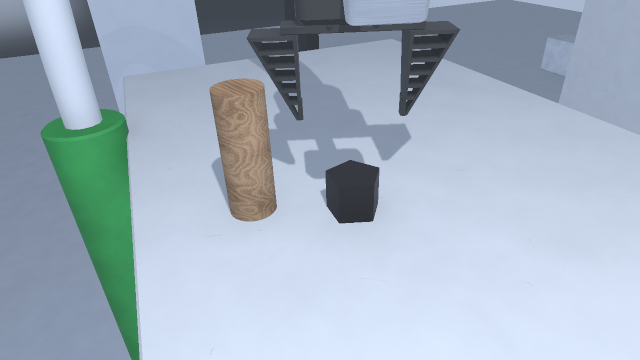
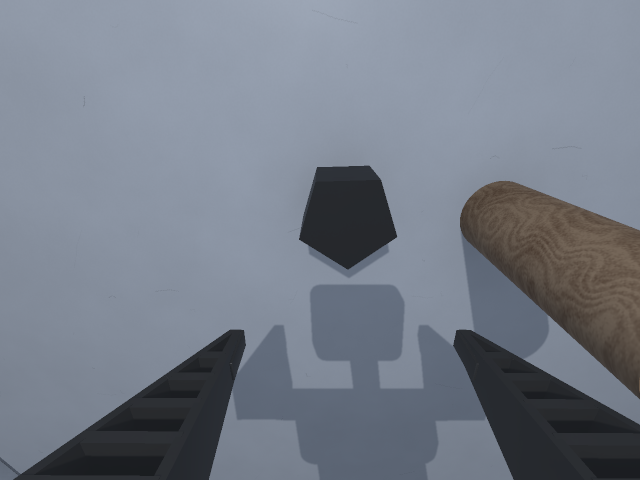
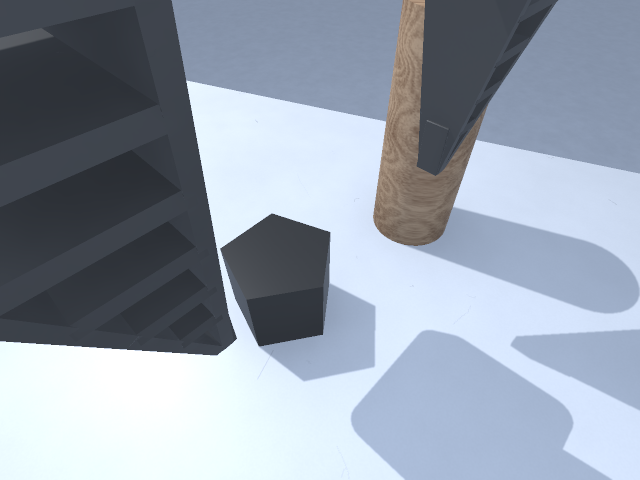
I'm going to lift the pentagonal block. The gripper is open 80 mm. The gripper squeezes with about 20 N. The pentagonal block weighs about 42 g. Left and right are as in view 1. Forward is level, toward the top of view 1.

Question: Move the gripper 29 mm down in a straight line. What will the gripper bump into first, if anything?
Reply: The cylinder
